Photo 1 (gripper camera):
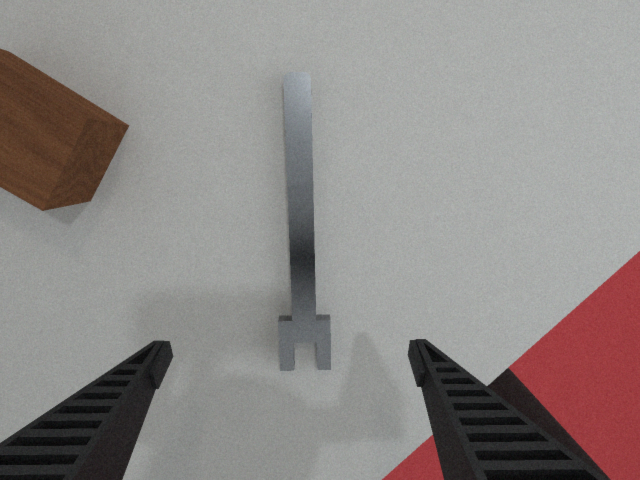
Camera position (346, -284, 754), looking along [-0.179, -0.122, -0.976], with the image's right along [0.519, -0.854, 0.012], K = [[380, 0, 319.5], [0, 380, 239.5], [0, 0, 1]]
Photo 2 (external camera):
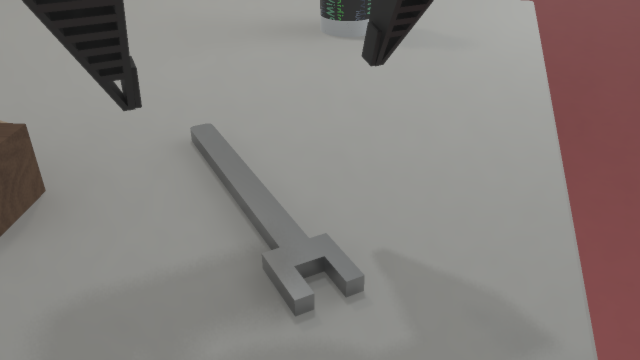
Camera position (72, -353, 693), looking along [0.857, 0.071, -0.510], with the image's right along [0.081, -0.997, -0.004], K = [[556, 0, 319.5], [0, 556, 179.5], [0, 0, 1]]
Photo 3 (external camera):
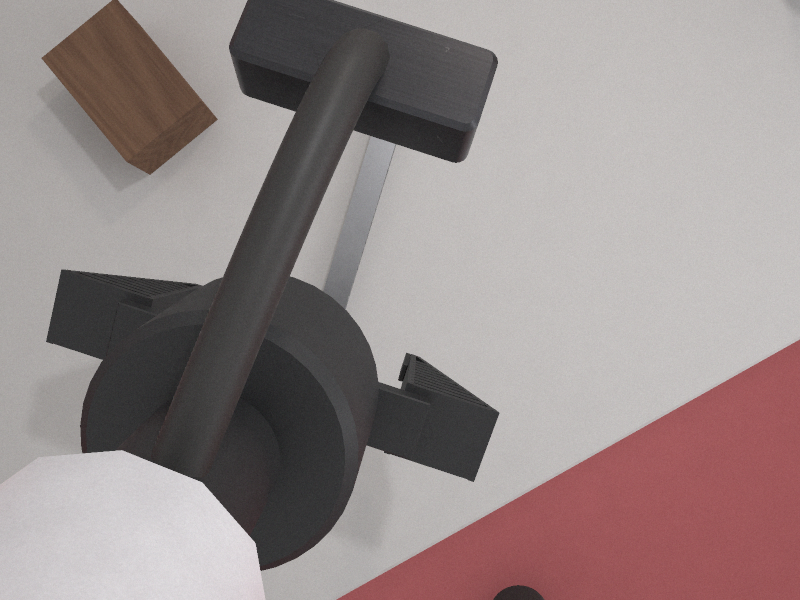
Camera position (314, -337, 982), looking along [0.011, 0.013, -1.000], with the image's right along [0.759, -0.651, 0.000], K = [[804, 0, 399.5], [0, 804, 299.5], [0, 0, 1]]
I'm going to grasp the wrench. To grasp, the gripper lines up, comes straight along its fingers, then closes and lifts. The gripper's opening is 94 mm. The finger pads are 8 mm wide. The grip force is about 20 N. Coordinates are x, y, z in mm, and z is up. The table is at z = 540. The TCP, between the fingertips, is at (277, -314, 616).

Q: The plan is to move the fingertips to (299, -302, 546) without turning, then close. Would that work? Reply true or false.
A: true
